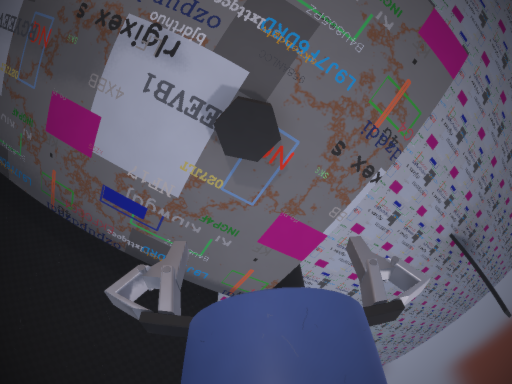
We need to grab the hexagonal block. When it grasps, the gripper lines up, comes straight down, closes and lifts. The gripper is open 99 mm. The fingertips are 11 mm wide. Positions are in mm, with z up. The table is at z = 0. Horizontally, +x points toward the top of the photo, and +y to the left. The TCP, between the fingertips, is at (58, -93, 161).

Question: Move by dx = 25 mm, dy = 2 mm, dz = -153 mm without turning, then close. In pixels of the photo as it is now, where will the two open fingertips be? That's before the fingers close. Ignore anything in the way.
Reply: (213, 133) and (301, 132)

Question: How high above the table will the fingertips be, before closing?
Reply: 7 mm

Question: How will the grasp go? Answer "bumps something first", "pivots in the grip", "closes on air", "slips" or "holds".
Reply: holds

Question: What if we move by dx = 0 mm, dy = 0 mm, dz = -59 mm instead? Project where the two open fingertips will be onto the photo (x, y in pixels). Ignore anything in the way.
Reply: (203, 196) and (324, 194)

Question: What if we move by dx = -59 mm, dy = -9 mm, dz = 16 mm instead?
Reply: (212, 318) and (343, 311)

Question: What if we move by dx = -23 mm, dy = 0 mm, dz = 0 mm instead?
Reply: (194, 271) and (339, 267)

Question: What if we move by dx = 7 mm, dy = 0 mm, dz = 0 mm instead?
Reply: (186, 239) and (349, 235)
